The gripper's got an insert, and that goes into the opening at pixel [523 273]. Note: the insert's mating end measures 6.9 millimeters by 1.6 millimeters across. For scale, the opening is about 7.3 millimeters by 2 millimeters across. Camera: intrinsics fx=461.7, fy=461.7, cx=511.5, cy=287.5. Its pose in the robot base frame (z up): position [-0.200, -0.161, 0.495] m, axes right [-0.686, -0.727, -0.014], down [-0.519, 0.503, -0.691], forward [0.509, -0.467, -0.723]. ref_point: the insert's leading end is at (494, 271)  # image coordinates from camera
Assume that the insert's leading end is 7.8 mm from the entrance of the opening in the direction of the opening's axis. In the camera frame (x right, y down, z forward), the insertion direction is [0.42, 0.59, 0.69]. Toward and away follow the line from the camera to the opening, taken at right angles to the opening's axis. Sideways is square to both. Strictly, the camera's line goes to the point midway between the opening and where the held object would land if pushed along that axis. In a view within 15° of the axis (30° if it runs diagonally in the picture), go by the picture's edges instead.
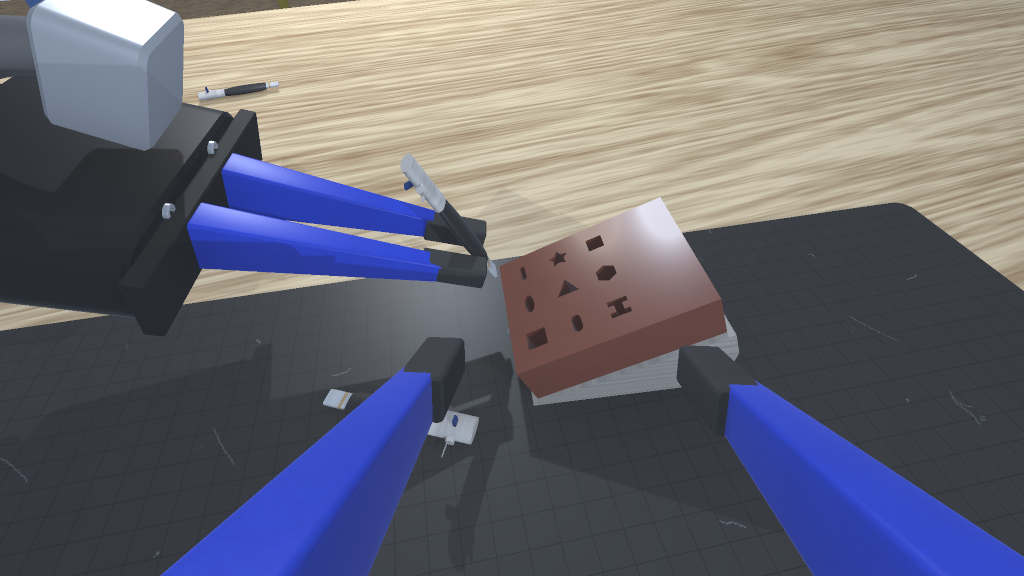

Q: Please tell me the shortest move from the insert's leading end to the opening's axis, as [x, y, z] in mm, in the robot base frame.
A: [-4.4, -7.3, 3.8]
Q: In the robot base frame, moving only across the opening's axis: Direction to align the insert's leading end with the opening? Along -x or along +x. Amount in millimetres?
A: -x, 4.4 mm
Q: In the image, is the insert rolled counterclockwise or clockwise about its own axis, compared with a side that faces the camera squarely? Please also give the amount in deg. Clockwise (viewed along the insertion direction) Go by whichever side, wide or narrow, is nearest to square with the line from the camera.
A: clockwise, 18.4°
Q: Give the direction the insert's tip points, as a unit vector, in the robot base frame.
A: [-0.25, -0.37, -0.89]
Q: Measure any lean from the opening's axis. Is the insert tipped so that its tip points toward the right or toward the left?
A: Its tip points toward the right.
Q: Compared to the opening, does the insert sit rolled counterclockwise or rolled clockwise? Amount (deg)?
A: counterclockwise, 2.5°
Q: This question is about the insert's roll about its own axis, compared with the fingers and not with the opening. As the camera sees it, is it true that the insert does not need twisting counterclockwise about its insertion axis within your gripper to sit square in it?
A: Yes
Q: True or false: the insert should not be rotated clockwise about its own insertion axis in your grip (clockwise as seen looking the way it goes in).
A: False
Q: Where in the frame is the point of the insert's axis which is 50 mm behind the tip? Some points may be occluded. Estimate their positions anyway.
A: (422, 182)
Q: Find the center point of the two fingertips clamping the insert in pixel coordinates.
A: (484, 253)
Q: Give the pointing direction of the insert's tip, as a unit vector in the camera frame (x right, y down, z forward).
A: [0.45, 0.57, 0.69]
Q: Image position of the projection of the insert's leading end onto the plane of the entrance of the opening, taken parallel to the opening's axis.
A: (503, 283)
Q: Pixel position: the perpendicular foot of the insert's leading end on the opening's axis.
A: (515, 261)
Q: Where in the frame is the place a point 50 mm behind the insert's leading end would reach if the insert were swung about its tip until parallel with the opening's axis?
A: (428, 178)
